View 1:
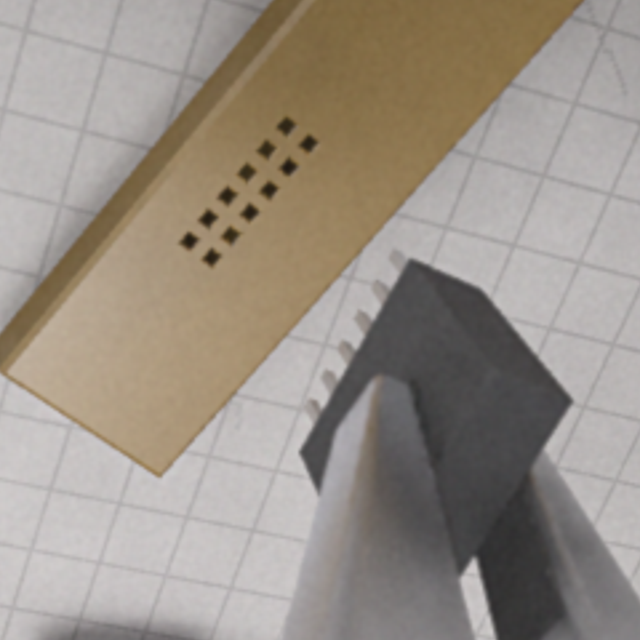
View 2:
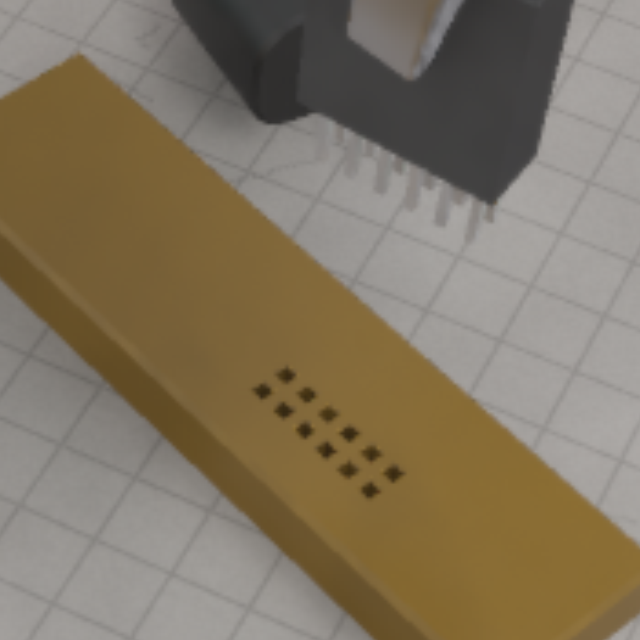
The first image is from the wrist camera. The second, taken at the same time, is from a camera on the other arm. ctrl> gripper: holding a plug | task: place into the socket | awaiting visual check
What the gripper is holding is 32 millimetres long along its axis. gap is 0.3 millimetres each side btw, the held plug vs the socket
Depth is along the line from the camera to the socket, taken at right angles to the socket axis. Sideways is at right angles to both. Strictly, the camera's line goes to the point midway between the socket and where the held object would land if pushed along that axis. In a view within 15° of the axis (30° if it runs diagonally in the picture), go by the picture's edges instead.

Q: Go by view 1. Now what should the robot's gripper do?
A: Turn the plug 14° clockwise, as seen from its rear end. Move the plug 0.003 m left and 0.006 m to the near side. Then slide it straight in.
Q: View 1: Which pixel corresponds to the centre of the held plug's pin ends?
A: (367, 337)
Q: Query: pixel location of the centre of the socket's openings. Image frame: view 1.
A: (249, 193)
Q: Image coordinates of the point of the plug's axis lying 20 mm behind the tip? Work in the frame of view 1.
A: (424, 430)
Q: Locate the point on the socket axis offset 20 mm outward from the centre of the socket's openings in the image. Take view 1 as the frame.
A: (284, 256)
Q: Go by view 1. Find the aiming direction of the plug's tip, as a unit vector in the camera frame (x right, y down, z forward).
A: [-0.14, -0.45, 0.88]
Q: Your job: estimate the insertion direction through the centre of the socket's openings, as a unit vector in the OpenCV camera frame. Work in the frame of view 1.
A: [-0.14, -0.45, 0.88]
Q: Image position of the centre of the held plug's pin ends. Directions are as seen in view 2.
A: (405, 188)
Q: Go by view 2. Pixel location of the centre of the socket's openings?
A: (327, 430)
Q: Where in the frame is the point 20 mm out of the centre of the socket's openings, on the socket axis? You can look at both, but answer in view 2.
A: (344, 311)
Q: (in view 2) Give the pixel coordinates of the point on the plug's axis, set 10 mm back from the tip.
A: (418, 112)
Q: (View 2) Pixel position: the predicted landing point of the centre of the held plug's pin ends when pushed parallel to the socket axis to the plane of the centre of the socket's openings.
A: (369, 394)
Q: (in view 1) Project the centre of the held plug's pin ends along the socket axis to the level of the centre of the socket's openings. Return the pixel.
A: (297, 223)
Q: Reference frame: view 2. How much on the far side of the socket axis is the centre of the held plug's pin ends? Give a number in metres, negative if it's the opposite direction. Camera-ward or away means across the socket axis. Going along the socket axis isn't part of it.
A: 0.006
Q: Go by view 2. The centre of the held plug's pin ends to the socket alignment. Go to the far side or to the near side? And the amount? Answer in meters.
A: 0.006 m to the near side
